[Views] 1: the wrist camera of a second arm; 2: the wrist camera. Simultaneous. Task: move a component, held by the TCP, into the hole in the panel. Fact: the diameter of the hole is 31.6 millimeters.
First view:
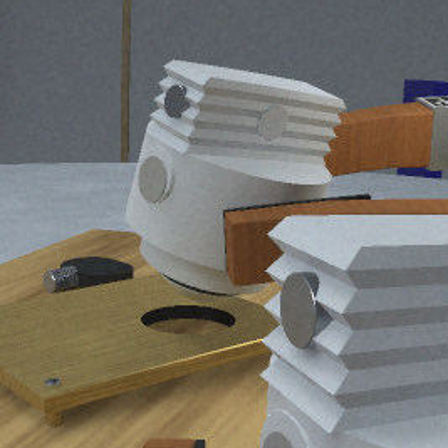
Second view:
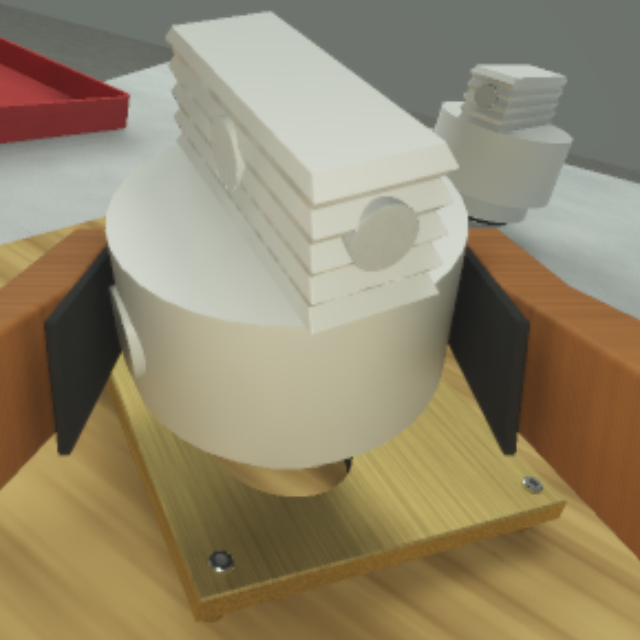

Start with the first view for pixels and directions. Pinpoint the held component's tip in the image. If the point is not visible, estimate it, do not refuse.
[196, 292]

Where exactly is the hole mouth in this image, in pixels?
[188, 318]

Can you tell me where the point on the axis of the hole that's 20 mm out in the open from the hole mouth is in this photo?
[189, 260]

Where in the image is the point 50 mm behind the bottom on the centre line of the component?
[239, 150]

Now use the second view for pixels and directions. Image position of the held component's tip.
[286, 413]

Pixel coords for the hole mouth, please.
[280, 441]

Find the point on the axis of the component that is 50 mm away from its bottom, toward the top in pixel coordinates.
[286, 209]

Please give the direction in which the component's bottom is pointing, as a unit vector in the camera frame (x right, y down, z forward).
[0.00, 0.81, 0.59]

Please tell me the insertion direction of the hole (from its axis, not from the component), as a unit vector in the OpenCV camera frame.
[-0.20, 0.89, 0.40]

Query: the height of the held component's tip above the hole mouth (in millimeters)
9.3 mm

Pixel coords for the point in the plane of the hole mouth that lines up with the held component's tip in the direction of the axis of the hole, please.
[277, 448]

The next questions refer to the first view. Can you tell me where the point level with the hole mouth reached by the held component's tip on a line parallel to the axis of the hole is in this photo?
[196, 319]

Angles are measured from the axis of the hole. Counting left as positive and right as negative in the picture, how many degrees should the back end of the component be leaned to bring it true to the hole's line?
14°

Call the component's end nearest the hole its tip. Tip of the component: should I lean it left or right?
Right.

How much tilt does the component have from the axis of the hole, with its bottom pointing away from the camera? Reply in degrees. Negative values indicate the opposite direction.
9

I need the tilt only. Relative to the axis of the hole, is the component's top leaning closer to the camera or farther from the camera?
Closer

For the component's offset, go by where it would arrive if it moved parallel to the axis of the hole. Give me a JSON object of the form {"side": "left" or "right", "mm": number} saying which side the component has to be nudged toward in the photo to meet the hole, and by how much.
{"side": "left", "mm": 2.6}

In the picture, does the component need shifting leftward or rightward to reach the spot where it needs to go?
It needs shifting leftward.

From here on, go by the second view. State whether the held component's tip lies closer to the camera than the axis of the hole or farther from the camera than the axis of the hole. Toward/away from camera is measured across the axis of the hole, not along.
Closer

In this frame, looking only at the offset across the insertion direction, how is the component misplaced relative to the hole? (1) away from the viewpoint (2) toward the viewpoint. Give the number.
2
